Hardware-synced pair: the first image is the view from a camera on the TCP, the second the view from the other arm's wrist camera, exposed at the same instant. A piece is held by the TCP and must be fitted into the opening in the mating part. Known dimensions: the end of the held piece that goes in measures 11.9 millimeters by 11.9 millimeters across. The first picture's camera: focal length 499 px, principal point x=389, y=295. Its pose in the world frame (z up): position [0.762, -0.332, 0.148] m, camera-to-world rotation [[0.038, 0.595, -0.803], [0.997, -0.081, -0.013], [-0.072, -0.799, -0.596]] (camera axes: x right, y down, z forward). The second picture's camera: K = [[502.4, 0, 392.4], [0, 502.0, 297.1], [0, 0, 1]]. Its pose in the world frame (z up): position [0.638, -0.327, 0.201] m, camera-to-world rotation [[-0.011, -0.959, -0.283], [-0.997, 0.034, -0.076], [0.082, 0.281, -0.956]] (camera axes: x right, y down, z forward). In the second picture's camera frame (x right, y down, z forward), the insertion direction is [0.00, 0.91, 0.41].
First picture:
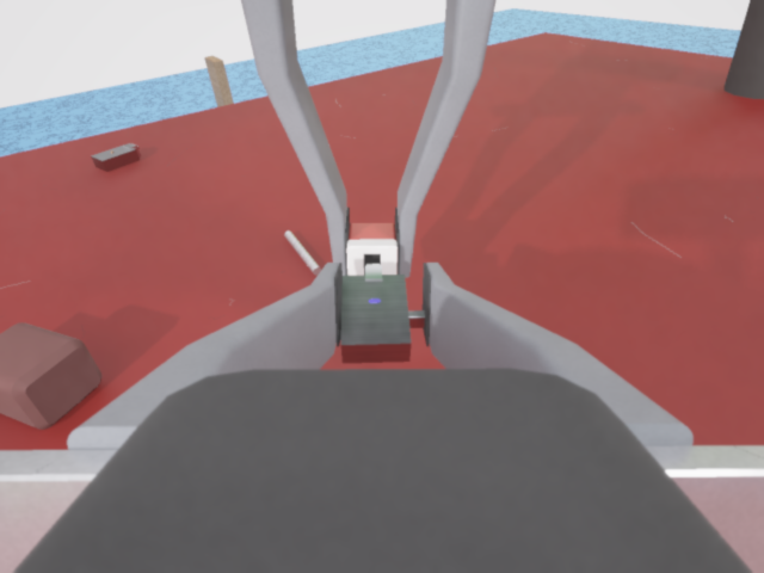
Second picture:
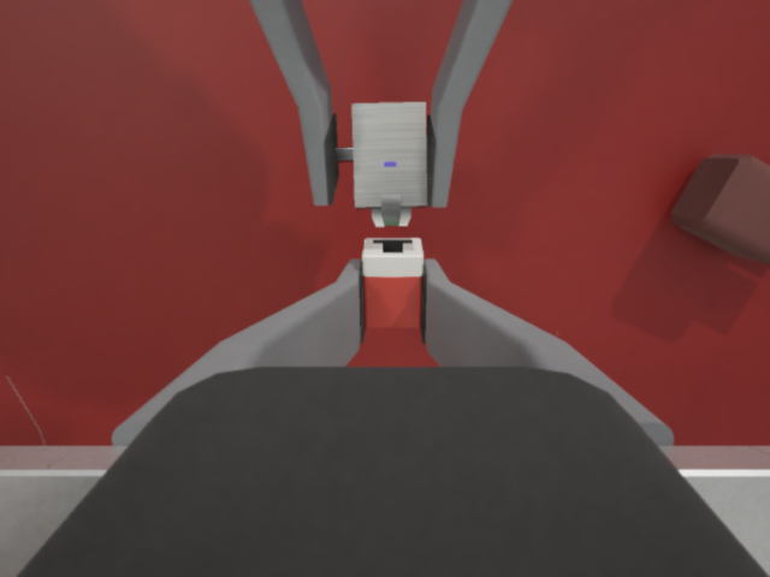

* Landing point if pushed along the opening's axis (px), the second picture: x=391, y=247
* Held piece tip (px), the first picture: x=373, y=273
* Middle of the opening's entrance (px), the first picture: x=372, y=269
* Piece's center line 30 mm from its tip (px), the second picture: x=389, y=123
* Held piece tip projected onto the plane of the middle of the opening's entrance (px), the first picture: x=373, y=265
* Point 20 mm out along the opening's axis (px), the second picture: x=392, y=181
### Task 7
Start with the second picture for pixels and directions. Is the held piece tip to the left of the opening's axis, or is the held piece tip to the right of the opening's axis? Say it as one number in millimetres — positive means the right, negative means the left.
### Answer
-0.4
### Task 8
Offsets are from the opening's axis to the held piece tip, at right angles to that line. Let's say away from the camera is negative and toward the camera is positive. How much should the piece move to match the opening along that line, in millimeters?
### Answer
-1.7 mm
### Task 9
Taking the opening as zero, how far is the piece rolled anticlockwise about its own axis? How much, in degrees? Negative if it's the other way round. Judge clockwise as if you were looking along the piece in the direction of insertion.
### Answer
0
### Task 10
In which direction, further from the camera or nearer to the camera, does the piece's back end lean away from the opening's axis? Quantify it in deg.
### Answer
Further, 19°
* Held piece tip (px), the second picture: x=391, y=225
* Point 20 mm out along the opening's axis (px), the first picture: x=372, y=295
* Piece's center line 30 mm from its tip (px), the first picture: x=375, y=341
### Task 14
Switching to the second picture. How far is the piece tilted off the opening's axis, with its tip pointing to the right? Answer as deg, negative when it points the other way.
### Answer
+1
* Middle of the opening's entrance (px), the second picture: x=392, y=246
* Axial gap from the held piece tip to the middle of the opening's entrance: 7.0 mm
